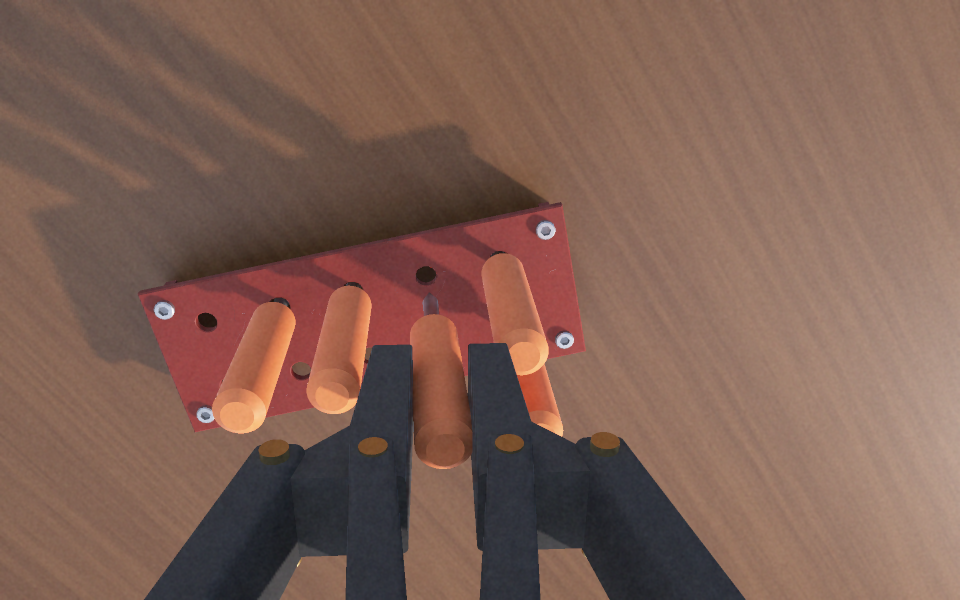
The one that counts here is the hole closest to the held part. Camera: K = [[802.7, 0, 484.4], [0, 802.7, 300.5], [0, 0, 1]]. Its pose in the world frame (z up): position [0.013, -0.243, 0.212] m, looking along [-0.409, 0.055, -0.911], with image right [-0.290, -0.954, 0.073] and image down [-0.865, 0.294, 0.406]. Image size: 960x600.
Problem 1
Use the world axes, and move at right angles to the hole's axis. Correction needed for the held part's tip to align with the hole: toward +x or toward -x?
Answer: +x

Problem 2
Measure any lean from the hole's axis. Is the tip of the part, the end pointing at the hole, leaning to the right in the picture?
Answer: No

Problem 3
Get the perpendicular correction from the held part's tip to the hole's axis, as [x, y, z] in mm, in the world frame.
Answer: [1.2, 0.4, 0.0]

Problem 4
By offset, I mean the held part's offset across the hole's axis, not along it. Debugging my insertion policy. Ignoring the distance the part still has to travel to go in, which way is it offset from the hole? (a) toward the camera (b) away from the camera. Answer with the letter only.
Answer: b

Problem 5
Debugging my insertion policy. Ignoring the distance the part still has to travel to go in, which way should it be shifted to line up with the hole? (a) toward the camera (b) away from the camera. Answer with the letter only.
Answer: a

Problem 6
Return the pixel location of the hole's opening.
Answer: (426, 276)

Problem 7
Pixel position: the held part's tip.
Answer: (429, 293)

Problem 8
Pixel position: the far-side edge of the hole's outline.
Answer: (426, 285)

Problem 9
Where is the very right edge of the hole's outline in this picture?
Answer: (436, 276)

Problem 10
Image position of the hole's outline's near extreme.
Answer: (425, 266)

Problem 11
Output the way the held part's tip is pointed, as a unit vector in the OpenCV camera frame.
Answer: [-0.10, -0.41, 0.91]

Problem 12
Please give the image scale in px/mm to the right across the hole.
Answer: 3.8

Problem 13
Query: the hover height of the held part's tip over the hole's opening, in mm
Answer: 9 mm

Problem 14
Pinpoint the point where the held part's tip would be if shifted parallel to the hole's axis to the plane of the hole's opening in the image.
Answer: (429, 279)

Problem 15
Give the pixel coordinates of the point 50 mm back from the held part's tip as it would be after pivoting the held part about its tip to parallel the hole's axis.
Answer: (432, 394)

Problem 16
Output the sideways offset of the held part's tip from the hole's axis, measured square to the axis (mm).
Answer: 1 mm
